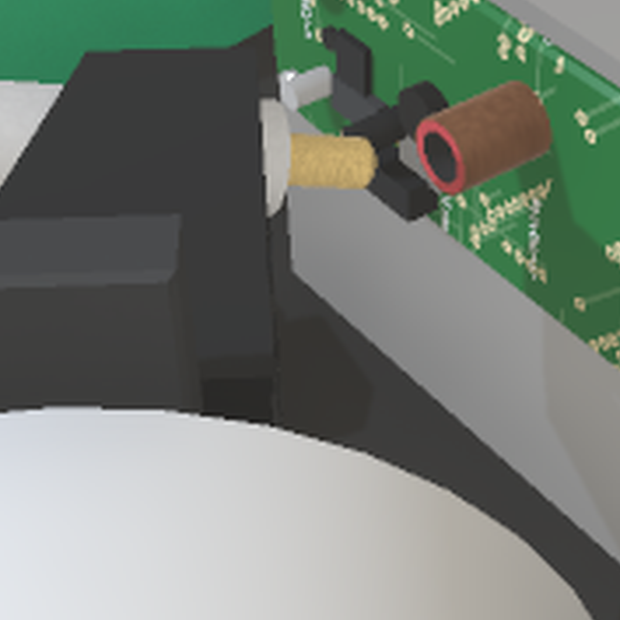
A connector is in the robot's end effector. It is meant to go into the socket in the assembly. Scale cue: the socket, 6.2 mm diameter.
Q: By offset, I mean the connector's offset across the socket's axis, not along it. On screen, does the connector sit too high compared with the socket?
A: Yes
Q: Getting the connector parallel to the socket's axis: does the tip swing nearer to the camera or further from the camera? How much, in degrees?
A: 3° further
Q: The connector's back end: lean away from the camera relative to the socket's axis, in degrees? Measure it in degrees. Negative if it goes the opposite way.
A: 3
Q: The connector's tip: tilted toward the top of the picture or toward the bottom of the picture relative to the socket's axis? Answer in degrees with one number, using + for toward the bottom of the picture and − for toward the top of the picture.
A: 25
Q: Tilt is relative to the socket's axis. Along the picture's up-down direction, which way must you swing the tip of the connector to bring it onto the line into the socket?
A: Upward
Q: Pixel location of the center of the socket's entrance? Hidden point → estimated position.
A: (440, 157)
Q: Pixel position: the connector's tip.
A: (369, 164)
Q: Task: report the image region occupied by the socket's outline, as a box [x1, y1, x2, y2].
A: [423, 130, 457, 183]
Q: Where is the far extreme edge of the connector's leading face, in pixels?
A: (362, 167)
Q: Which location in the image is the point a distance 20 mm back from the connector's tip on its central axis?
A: (186, 153)
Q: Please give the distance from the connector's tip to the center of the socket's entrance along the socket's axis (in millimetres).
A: 8.4
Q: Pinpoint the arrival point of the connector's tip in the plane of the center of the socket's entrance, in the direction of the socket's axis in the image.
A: (431, 136)
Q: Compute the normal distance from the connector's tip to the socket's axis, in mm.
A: 2.5
